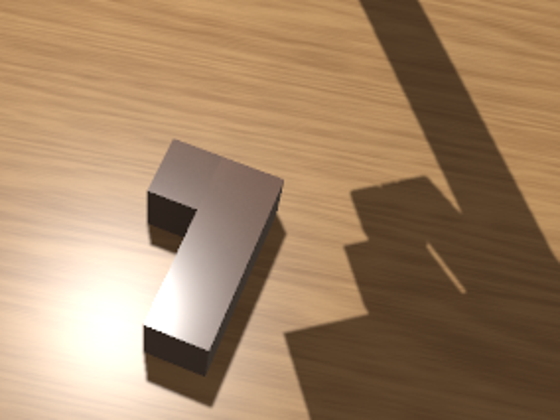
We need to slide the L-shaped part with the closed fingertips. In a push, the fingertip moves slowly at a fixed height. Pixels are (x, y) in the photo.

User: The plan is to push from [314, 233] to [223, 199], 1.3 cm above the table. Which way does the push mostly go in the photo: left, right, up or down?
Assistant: left

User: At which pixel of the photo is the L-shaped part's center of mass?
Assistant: [207, 249]

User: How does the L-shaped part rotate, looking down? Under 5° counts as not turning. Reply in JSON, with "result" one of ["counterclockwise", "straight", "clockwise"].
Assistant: {"result": "counterclockwise"}
